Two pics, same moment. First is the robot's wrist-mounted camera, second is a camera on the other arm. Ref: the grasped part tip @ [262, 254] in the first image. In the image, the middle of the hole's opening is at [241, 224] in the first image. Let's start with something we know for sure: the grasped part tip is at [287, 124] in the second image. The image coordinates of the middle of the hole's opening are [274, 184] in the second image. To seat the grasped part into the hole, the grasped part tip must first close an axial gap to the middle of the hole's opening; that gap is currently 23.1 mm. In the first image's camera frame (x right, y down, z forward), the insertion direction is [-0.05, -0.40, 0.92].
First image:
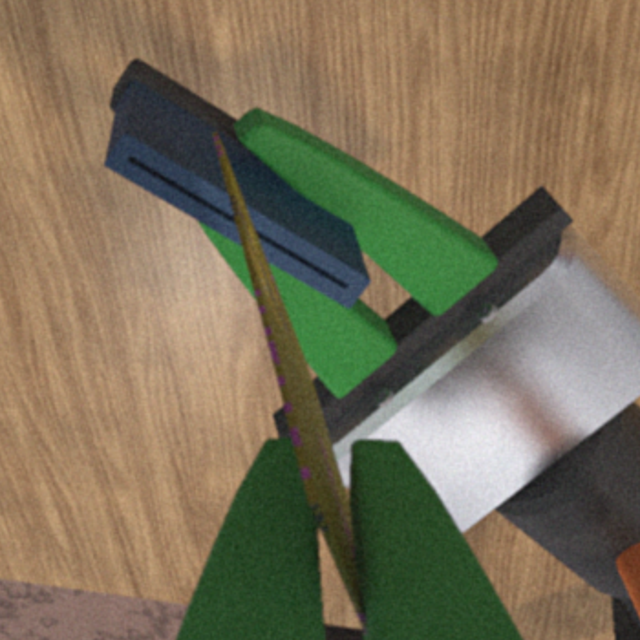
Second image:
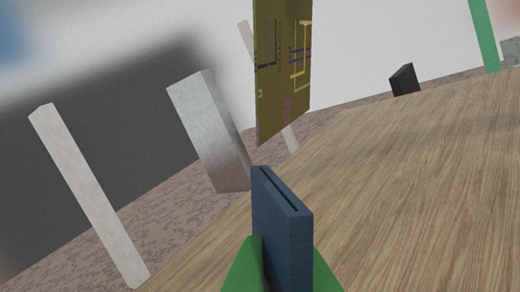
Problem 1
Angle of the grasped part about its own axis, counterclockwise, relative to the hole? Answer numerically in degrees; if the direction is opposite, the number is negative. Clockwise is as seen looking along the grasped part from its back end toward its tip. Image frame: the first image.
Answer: -37
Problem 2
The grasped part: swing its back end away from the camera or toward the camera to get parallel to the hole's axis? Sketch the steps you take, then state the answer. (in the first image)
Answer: If it were straight, the grasped part would be seen about 27° from end-on
It's seen about 34° from end-on
Its back end leans 34 - 27 = 7° away from the camera, so its tip points toward the camera
=> toward
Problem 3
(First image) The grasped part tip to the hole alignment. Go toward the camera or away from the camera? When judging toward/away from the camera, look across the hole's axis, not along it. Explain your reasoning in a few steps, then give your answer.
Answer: The first image: tip at [262, 254], hole at [241, 224]
The second image: tip at [287, 124], hole at [274, 184]
Let g be the gap along the axis, d the offset away from the first image's camera, and s the offset to the right in the first image
s ≈ 3.3 mm
In the first image it looks 5.8 mm out along the axis: 0.43 g + 0.9 d - 0.02 s = 5.8
In the second image it looks 22.4 mm out along the axis: 0.95 g - 0.26 d - 0.18 s = 22.4
Solving: g = 23.0 mm, d = -4.5 mm
=> away
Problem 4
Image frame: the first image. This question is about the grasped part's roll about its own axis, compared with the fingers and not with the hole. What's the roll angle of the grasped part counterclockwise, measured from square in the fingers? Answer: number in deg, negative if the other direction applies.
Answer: 18
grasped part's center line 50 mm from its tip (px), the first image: [316, 441]
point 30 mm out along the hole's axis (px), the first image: [249, 296]
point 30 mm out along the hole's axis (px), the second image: [273, 107]
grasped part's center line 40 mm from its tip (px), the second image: [288, 10]
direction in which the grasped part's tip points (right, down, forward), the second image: [0.02, 0.94, 0.33]
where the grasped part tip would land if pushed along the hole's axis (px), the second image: [288, 183]
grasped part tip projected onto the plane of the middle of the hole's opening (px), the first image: [255, 203]
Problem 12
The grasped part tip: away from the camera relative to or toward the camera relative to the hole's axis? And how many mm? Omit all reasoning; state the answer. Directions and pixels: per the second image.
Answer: away, 1.9 mm
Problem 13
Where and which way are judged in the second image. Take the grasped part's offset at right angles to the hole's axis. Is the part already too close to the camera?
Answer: No
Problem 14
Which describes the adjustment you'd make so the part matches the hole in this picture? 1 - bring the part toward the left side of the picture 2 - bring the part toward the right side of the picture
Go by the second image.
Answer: 1
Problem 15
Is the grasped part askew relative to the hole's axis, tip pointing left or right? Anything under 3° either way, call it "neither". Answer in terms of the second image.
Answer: neither
